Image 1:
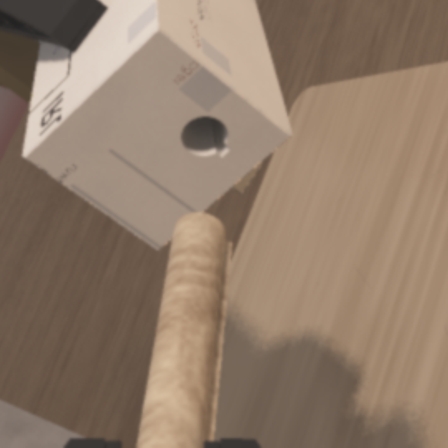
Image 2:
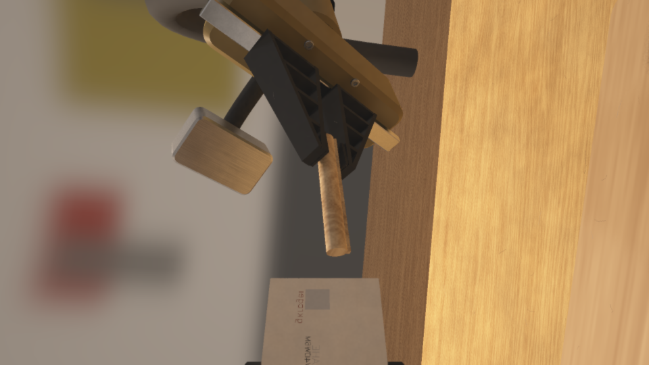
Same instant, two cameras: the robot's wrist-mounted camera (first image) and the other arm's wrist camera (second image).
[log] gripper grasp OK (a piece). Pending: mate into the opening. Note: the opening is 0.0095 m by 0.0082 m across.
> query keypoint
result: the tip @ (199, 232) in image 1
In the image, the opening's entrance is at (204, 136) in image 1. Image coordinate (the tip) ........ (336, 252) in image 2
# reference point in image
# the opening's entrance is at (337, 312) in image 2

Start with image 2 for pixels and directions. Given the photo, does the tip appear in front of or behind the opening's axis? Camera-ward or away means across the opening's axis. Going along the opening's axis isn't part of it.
in front
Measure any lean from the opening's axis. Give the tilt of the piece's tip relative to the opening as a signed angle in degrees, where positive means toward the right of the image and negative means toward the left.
+4°
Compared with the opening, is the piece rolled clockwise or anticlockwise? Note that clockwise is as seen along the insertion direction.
anticlockwise
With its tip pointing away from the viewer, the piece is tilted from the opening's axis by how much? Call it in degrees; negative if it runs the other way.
9
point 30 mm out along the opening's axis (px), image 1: (220, 255)
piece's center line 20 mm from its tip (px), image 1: (185, 336)
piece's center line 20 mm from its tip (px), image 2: (331, 205)
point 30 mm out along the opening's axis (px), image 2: (335, 238)
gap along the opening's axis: 21.5 mm
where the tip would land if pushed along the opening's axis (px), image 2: (338, 307)
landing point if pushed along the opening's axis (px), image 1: (190, 149)
